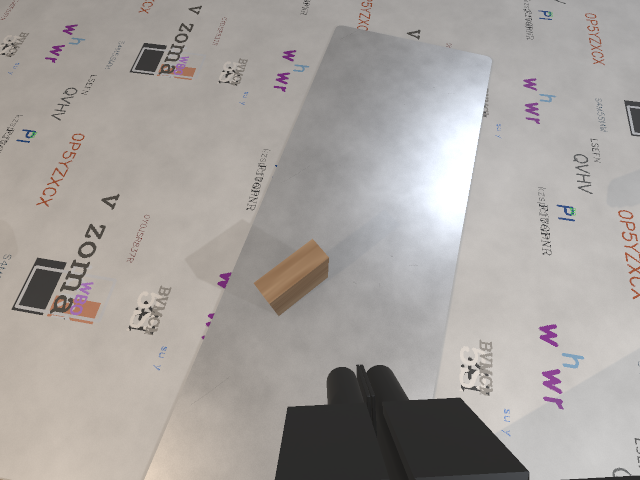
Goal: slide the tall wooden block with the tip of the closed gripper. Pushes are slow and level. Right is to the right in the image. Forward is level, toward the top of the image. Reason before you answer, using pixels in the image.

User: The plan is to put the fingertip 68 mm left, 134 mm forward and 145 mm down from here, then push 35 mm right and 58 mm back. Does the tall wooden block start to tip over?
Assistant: Center of mass: (294, 279)
Path: (261, 221) to (298, 284)
The push is 48 mm up, and the edge of the base is 11 mm past the center of mass.
Tipping takes table friction over about 0.2, and most tables have more.
Answer: Yes
